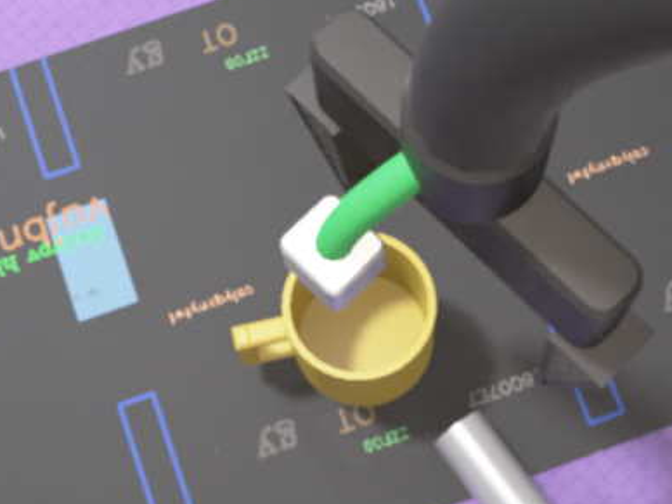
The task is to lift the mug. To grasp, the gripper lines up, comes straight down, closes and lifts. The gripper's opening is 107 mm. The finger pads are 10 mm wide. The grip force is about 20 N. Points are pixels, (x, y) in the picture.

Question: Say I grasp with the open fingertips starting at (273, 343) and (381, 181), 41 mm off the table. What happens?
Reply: A finger hits the mug on the way in.
